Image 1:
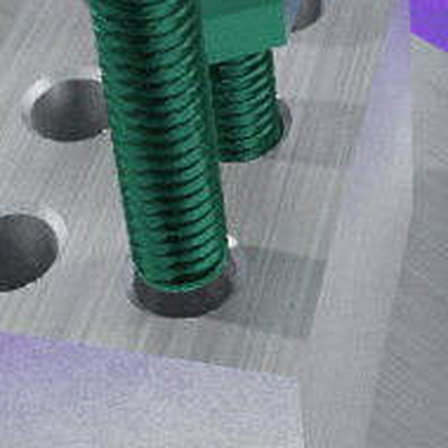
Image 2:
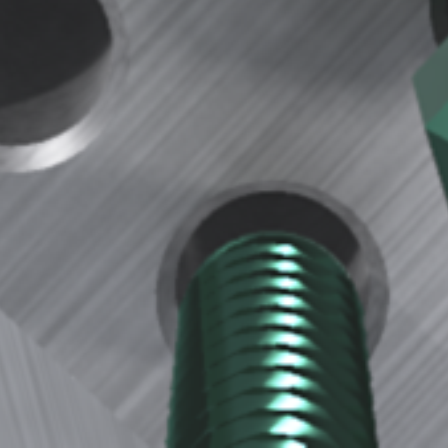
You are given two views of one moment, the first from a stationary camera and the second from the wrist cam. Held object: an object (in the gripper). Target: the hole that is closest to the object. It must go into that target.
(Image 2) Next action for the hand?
It's lined up and straight, so guide it straight in.
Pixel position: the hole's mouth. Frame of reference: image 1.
[183, 270]
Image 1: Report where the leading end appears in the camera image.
[181, 256]
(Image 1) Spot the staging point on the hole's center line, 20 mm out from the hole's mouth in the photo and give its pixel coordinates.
[174, 201]
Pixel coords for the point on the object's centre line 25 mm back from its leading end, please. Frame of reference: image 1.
[168, 167]
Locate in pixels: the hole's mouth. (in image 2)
[272, 295]
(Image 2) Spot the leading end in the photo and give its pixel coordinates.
[270, 318]
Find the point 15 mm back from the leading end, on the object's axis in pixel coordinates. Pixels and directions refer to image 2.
[271, 395]
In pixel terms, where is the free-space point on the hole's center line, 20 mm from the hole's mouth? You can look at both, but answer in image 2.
[274, 396]
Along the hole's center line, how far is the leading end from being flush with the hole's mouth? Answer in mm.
4.6 mm
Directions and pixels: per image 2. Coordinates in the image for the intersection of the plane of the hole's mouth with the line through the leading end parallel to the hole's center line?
[270, 297]
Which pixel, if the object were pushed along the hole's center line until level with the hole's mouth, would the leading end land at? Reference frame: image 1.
[183, 271]
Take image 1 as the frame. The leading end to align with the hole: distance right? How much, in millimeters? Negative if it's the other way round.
+0.1
